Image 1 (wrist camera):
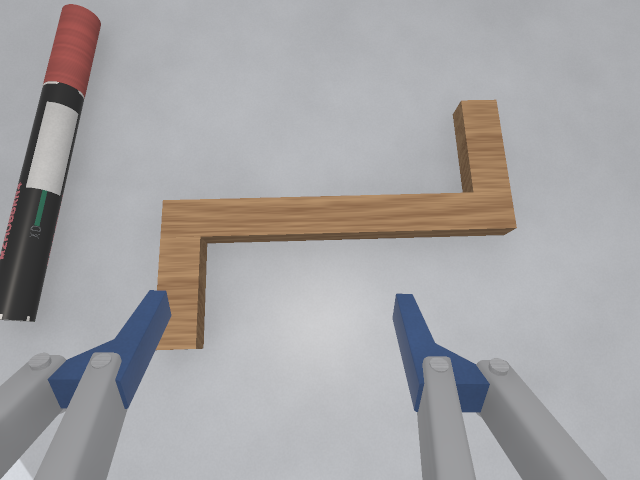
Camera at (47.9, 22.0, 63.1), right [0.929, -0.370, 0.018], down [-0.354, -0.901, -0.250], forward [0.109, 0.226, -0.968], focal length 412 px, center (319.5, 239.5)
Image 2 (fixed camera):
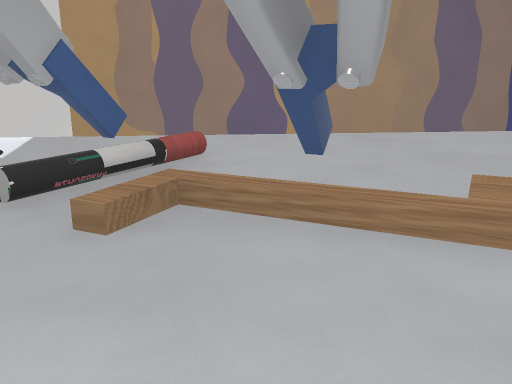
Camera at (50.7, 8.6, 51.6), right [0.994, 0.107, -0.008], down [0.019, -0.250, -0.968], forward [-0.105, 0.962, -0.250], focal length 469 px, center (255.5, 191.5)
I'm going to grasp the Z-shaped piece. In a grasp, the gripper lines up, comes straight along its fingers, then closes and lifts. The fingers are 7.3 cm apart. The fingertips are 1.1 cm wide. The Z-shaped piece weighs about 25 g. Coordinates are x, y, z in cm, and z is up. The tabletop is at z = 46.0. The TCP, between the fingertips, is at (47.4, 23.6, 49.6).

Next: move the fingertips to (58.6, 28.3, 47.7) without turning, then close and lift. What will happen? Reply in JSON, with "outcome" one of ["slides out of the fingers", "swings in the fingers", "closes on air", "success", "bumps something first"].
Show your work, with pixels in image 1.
Open fingertips: (406, 106) and (576, 110)
Their height above the table: 1.7 cm
Way in: clear.
Between the pads: nothing. They close 0.2 cm to the side of it.
Answer: {"outcome": "closes on air"}
